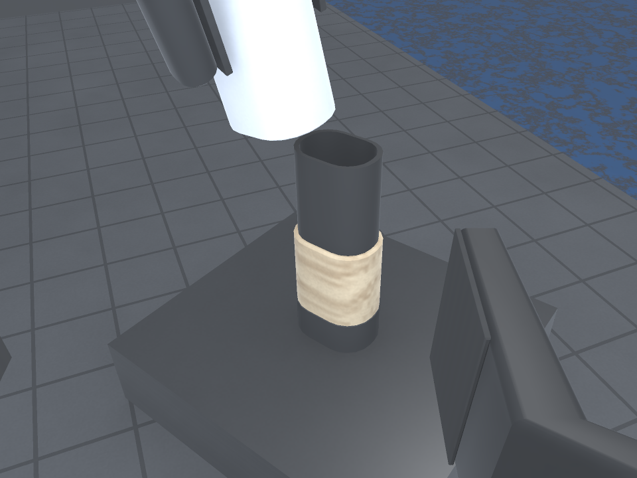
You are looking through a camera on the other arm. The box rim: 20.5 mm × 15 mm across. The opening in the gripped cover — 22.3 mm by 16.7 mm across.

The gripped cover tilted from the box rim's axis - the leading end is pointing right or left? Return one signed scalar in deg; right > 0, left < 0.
11
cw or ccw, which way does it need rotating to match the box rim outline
ccw
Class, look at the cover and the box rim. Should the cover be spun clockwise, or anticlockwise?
anticlockwise
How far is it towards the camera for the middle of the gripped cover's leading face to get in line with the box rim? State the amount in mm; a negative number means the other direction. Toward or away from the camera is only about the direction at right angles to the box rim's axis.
9.5
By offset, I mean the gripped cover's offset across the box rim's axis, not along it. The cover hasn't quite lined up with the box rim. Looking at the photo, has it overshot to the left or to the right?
It has overshot to the left.
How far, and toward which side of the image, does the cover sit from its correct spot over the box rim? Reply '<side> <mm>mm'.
left 12.5mm
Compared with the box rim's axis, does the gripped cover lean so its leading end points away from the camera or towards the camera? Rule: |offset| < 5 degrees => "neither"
neither
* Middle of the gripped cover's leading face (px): [282, 115]
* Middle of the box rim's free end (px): [337, 148]
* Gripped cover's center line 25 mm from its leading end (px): [251, 7]
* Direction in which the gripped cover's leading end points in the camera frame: [0.22, 0.77, 0.60]
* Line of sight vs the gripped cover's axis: 66 degrees
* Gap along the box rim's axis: 3.8 mm
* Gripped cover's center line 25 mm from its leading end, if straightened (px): [275, 4]
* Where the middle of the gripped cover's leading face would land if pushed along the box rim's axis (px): [283, 130]
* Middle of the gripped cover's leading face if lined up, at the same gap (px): [337, 132]
